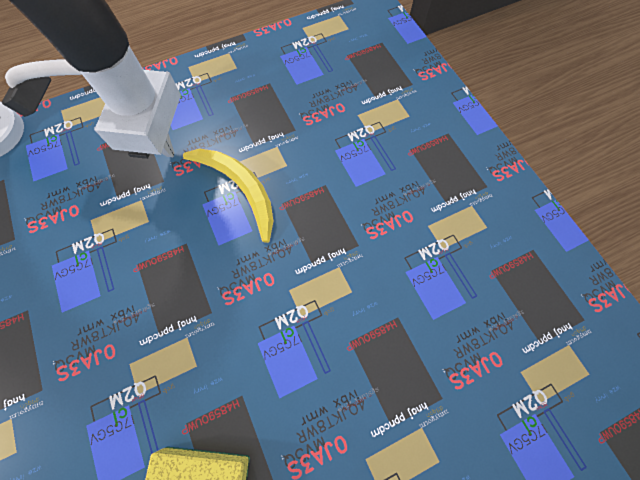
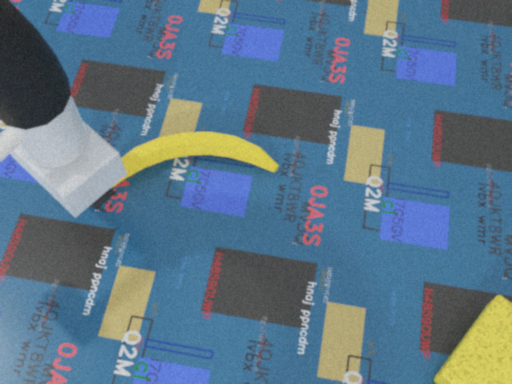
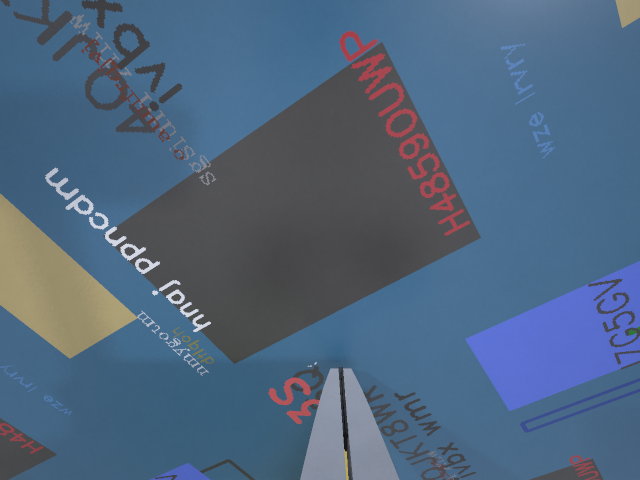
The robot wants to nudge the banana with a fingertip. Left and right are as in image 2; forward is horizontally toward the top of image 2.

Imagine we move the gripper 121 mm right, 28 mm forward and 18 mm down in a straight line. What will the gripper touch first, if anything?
The table
